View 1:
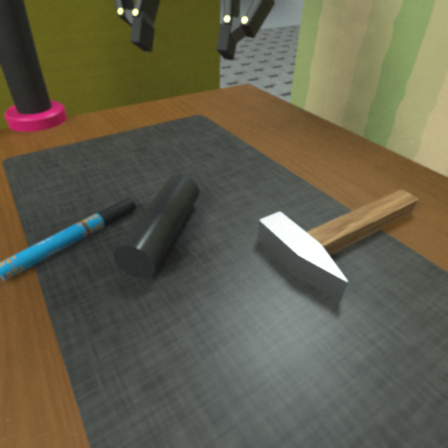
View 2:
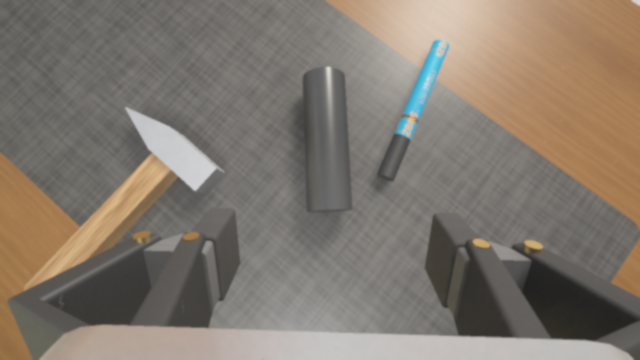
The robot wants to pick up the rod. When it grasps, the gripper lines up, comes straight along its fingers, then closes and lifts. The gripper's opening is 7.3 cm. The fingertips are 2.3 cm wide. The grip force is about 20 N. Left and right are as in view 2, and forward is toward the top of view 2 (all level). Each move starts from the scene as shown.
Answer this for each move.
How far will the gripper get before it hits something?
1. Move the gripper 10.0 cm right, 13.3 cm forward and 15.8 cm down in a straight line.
About 21.9 cm
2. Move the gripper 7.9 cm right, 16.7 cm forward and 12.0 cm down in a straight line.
All the way
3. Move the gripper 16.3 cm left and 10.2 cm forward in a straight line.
All the way
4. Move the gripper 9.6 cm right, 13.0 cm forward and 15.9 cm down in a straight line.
About 21.6 cm
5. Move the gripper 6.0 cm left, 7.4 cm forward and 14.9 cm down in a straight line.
About 13.3 cm
